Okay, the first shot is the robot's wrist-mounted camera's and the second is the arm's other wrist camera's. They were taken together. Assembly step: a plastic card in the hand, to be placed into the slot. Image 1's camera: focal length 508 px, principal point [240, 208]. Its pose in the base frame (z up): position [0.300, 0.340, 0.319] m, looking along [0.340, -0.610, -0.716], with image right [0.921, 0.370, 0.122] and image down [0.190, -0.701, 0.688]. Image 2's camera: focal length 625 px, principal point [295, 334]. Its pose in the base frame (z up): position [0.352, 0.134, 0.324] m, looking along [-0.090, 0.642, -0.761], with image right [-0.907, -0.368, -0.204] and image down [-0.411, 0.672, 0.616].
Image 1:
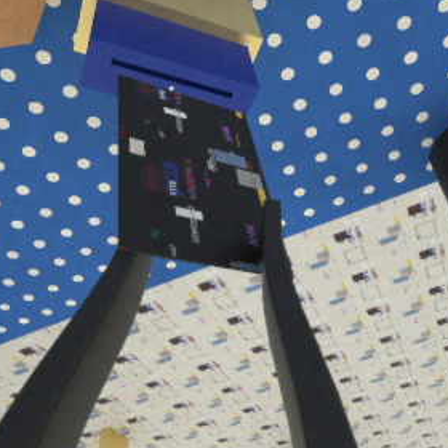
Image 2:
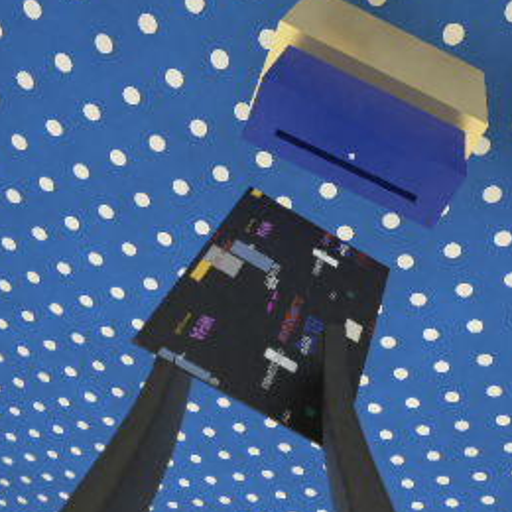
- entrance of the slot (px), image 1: [174, 79]
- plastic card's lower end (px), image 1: [184, 95]
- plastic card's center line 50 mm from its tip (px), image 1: [198, 180]
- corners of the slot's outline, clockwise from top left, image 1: [112, 58], [232, 93], [230, 98], [110, 64]
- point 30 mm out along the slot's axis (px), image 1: [176, 116]
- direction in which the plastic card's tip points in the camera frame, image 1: [-0.17, -0.71, 0.69]
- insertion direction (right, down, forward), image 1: [-0.12, -0.69, 0.72]
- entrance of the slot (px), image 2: [346, 166]
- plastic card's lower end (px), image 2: [320, 228]
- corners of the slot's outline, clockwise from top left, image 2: [276, 128], [418, 197], [414, 203], [274, 135]
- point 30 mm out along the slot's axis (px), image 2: [333, 205]
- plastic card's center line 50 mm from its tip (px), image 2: [280, 311]
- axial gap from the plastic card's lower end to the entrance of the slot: 29.5 mm
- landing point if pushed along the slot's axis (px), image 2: [334, 189]
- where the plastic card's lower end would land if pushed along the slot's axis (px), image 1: [181, 60]

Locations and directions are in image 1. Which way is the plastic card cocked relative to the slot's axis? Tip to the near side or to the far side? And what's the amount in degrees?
near side, 2 degrees

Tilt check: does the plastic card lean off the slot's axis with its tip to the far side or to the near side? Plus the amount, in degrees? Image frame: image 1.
near side, 2 degrees

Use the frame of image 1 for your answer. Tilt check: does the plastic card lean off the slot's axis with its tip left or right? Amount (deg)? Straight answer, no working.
left, 3 degrees

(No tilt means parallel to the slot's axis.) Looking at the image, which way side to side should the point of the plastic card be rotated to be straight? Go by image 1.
Right

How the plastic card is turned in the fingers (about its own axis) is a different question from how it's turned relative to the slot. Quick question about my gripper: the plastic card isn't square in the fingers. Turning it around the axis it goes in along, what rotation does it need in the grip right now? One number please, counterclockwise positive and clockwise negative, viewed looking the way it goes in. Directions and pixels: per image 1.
27°

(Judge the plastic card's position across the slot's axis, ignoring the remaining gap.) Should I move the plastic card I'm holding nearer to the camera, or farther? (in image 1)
I should move it farther.

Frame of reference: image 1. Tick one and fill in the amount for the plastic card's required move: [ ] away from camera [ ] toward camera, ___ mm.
Away from camera, 9.3 mm

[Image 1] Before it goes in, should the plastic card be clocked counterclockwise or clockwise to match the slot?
counterclockwise

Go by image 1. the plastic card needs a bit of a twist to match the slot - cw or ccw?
ccw

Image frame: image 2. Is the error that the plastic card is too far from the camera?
Yes
